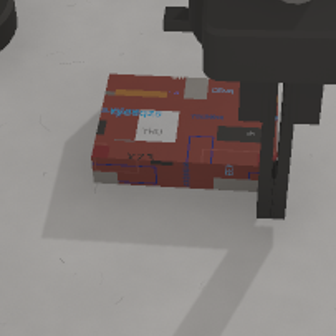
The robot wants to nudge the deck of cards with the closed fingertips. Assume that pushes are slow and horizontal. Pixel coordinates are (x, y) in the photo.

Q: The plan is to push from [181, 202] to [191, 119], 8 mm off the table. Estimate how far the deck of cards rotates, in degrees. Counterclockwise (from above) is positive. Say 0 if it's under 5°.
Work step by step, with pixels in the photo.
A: In the photo, it goes mostly up.
The center of mass is at [188, 130].
The push's line passes through the center of mass.
Pushing up, through the center of mass, slides it with almost no turn.
Answer: 0
